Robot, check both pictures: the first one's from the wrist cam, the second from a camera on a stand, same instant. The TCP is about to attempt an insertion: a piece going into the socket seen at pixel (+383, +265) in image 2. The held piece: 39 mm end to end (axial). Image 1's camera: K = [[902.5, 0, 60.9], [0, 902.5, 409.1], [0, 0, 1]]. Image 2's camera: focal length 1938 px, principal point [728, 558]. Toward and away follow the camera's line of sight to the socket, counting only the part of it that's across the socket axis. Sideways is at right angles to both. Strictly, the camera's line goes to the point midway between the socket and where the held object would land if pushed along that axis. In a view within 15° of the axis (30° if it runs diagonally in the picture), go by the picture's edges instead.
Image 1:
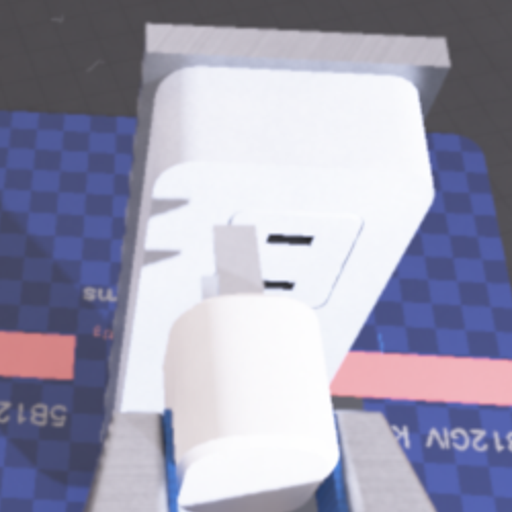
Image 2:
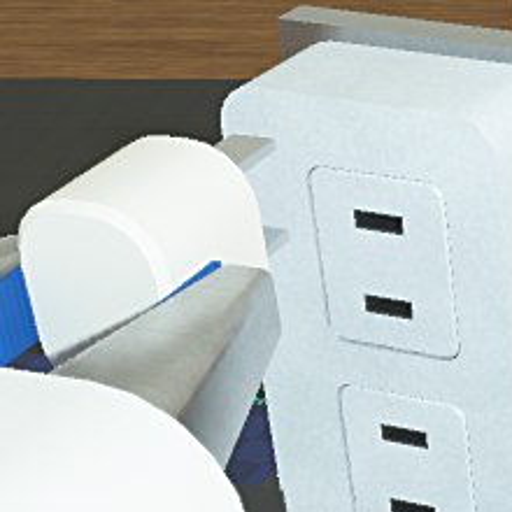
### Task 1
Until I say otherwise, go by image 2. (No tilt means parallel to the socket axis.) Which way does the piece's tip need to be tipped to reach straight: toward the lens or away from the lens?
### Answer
Toward the lens, by 3°.
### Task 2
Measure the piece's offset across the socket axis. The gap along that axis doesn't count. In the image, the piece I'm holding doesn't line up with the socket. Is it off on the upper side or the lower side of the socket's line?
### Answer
upper
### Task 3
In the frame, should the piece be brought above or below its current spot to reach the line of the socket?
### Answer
Below
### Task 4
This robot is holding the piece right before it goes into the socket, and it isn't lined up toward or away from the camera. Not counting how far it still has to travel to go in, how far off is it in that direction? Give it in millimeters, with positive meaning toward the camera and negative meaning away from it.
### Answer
-1.5 mm
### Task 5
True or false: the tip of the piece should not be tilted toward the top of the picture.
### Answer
True
